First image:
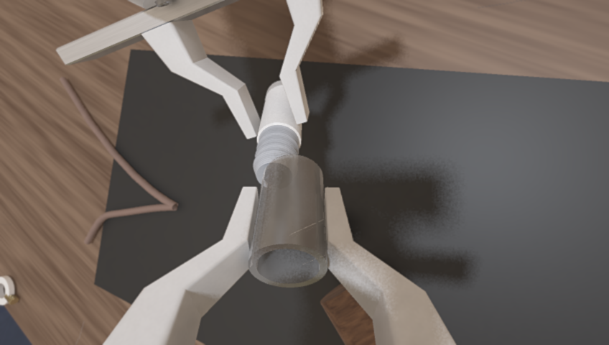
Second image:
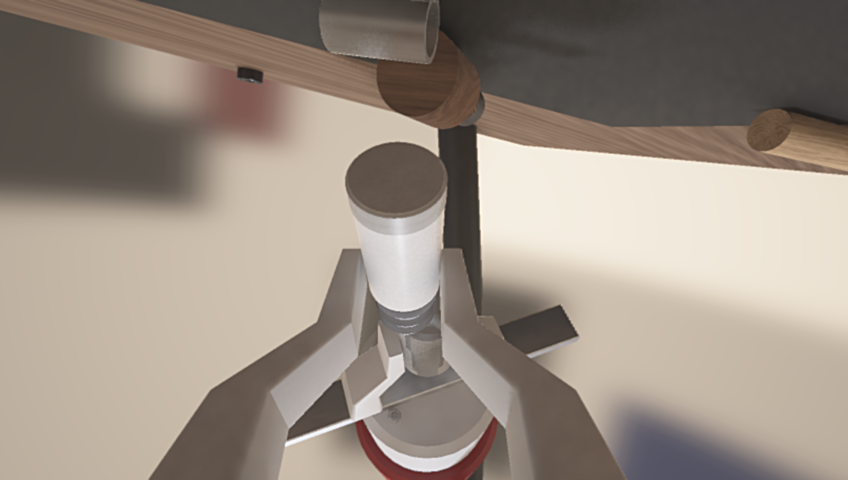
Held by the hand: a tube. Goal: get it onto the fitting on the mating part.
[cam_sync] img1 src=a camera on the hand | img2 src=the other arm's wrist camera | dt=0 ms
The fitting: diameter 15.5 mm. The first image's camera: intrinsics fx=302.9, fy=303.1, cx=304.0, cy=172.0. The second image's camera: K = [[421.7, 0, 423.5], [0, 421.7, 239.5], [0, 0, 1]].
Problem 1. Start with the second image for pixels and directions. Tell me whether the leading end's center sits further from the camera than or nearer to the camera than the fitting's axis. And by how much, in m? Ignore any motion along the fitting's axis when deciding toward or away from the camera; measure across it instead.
0.0019 m further
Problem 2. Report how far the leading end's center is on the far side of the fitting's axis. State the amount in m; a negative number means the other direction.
0.0019
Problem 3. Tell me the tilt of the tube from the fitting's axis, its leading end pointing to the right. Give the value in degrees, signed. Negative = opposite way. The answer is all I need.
0.0
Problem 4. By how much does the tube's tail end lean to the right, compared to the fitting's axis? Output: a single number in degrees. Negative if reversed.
0.0
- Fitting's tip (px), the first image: (274, 176)
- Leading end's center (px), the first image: (293, 177)
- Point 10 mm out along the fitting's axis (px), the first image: (271, 198)
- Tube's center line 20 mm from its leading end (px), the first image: (290, 225)
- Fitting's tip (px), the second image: (407, 313)
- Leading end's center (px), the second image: (428, 307)
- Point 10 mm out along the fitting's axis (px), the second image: (408, 327)
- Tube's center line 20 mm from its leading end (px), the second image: (427, 333)
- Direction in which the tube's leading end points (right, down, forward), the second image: [0.00, -0.56, -0.83]
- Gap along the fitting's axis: 0.0004 m
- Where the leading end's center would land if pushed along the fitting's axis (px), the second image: (428, 306)
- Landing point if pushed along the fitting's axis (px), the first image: (293, 176)
